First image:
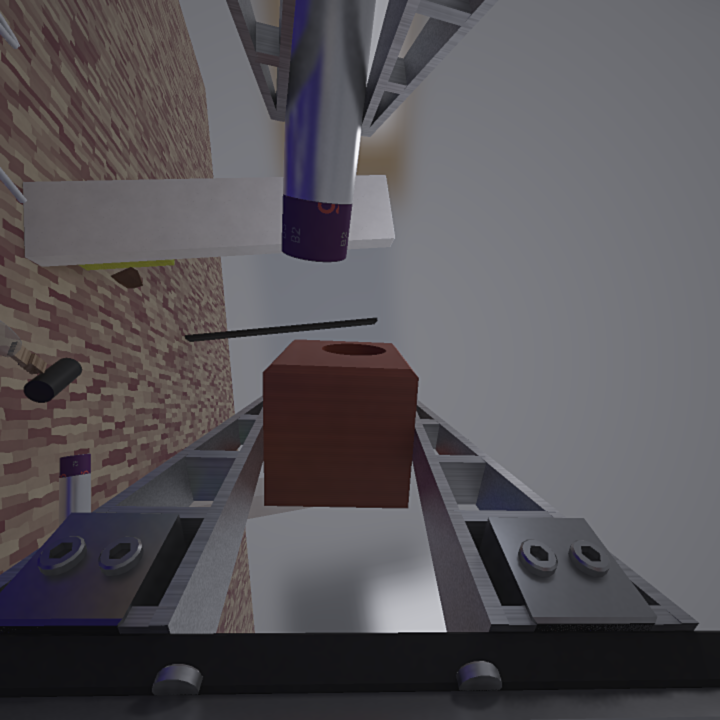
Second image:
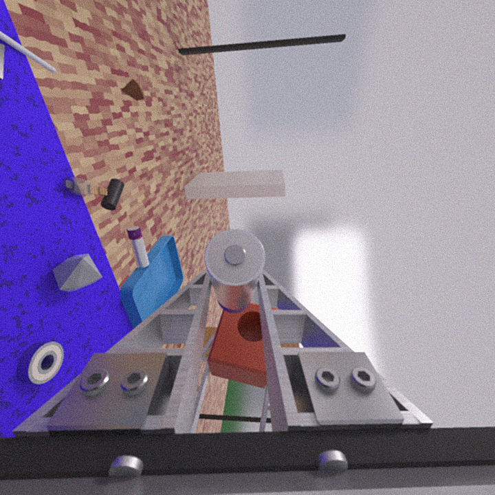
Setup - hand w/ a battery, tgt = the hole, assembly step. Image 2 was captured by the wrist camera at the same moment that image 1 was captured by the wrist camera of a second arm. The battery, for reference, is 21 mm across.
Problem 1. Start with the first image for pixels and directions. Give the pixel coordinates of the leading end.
[314, 254]

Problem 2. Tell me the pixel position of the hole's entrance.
[354, 349]

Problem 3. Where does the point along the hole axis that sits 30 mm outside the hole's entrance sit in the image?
[358, 256]

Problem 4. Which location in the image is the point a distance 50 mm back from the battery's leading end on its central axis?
[328, 58]

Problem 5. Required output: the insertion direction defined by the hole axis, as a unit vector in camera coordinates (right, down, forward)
[-0.04, 0.98, 0.21]

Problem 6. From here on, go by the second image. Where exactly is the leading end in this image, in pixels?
[234, 295]

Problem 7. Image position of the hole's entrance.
[253, 325]

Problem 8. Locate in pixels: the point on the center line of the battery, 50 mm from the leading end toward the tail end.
[234, 272]

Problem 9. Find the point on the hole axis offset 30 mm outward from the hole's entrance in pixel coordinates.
[255, 306]

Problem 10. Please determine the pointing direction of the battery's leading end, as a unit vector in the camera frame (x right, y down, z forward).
[-0.05, 0.38, 0.92]

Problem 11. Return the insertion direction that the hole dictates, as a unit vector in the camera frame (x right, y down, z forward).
[-0.04, 0.64, 0.77]

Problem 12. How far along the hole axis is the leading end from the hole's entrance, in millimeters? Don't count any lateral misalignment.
30.2 mm

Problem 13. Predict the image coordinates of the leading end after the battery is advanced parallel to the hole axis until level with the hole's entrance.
[234, 316]

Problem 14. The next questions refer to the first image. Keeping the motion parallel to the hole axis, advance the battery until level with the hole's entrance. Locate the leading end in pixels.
[312, 345]

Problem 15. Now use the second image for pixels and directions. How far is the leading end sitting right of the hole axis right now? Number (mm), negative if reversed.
-13.4

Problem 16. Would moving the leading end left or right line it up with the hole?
Right

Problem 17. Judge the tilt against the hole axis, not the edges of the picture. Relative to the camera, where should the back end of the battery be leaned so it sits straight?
Away from the camera

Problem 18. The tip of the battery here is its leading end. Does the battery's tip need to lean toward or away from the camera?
It needs to lean toward the camera.

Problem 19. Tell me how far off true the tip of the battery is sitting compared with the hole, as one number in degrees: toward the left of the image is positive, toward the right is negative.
2°

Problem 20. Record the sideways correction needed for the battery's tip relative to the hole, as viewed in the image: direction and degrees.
Right, 2°

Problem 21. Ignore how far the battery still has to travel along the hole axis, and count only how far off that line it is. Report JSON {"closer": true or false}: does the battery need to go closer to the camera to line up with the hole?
{"closer": true}

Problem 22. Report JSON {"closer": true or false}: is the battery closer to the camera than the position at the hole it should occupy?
{"closer": false}

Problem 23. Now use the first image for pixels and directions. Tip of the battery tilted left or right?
Left

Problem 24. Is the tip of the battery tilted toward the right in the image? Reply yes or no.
no
